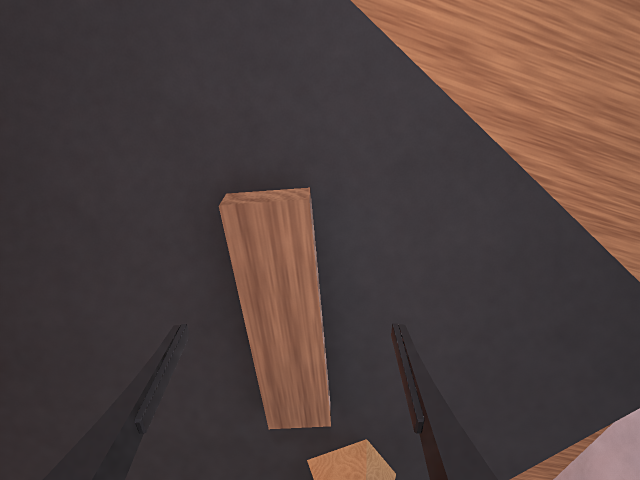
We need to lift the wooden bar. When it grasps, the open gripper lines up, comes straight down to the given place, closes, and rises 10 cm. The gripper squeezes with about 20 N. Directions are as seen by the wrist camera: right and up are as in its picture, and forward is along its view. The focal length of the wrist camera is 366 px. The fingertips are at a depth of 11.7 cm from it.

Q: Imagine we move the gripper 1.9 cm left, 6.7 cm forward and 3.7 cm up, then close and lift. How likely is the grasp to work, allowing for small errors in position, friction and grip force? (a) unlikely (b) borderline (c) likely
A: c

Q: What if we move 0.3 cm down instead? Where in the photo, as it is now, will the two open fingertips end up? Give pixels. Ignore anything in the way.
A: (188, 338) and (391, 337)

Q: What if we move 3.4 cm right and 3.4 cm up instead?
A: (296, 224) and (498, 223)

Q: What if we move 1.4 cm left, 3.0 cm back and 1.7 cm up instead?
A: (84, 289) and (356, 289)

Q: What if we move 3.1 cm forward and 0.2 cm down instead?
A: (216, 316) and (376, 316)
